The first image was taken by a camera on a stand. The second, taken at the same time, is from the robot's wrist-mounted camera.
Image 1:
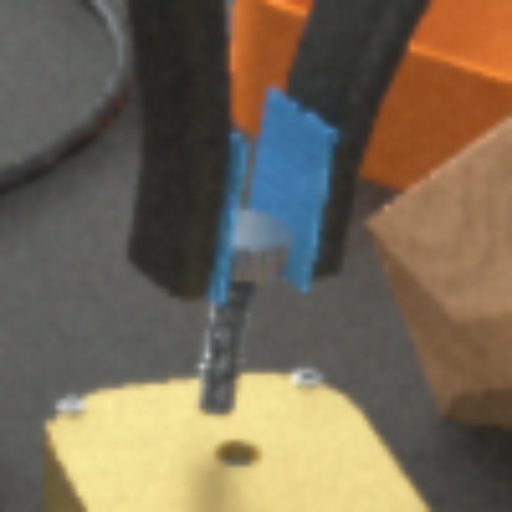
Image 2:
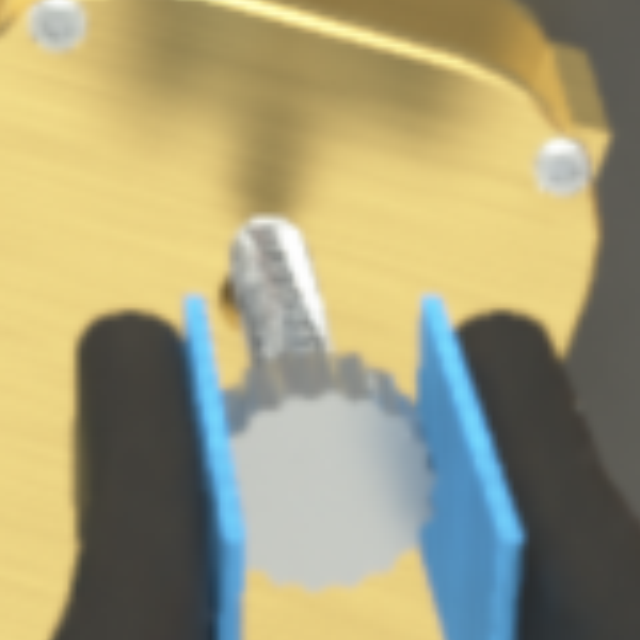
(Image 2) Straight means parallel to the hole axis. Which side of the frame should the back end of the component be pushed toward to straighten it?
Left
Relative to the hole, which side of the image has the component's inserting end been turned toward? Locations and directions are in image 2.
Left
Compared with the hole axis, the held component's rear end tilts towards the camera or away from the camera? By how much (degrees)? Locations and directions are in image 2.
0°
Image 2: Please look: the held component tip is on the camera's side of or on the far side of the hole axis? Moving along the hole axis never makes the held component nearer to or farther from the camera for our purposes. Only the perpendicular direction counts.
Camera's side
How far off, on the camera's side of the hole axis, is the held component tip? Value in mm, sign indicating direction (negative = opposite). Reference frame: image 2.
+6.6
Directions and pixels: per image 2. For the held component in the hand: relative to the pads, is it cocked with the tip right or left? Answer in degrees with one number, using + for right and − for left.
0
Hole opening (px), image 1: [238, 453]
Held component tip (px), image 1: [215, 408]
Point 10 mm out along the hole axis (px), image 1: [242, 396]
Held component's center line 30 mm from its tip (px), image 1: [243, 232]
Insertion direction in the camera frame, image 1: [-0.03, 0.86, 0.51]
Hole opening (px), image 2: [267, 299]
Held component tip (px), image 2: [267, 251]
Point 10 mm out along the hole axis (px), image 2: [269, 369]
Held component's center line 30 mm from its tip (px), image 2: [321, 487]
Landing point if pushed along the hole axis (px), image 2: [266, 221]
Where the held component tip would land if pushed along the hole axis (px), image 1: [213, 433]
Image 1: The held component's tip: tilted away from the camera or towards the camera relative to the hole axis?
Towards
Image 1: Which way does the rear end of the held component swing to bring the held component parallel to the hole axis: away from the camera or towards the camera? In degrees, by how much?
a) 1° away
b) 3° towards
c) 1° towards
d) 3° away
b
